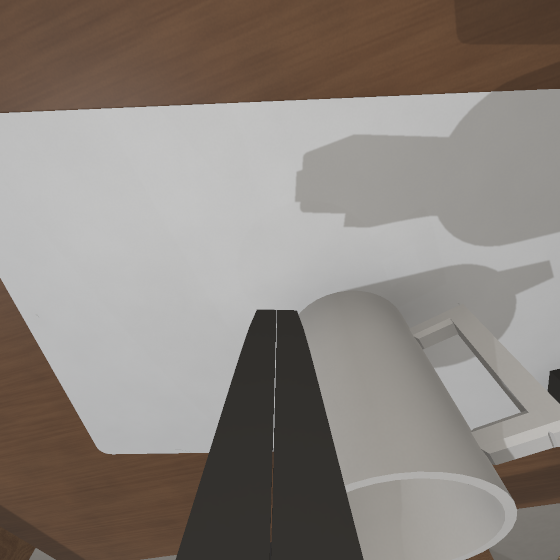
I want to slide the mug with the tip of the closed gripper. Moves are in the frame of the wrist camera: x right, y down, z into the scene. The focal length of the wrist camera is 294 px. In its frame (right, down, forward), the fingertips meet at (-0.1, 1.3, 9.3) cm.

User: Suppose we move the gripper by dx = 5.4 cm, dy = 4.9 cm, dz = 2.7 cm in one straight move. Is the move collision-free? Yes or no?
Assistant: No

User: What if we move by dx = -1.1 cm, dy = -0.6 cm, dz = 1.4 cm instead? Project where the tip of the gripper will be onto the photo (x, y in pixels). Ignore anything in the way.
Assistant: (246, 299)

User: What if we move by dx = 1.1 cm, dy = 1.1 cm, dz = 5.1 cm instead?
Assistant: (299, 328)

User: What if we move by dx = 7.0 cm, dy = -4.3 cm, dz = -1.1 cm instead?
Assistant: (524, 172)

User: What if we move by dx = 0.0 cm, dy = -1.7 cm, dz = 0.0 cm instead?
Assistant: (276, 265)

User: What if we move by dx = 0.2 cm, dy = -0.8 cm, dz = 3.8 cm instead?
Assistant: (281, 289)

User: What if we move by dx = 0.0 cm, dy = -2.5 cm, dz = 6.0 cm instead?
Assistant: (277, 255)

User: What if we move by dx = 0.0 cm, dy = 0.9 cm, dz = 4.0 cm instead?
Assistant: (277, 328)
